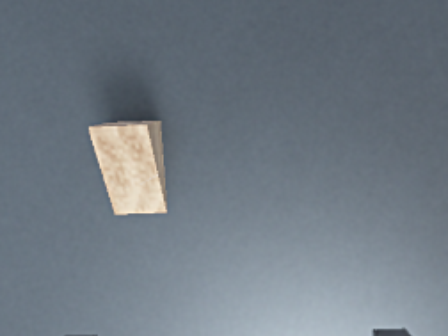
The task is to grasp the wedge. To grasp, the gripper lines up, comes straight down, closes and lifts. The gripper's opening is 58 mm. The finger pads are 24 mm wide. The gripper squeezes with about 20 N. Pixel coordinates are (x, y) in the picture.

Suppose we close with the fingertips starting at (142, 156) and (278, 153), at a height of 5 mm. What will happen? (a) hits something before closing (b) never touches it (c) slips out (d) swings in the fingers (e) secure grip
a
